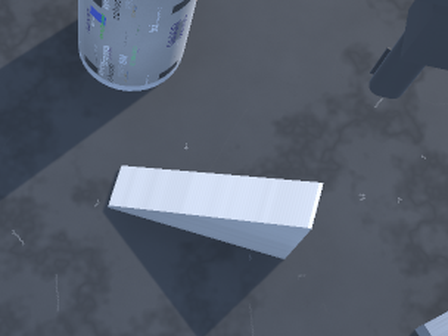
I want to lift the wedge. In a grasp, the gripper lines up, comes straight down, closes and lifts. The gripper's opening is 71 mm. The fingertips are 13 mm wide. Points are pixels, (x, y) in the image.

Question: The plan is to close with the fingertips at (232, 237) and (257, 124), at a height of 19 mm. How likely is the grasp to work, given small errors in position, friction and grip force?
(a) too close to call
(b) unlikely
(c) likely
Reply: c
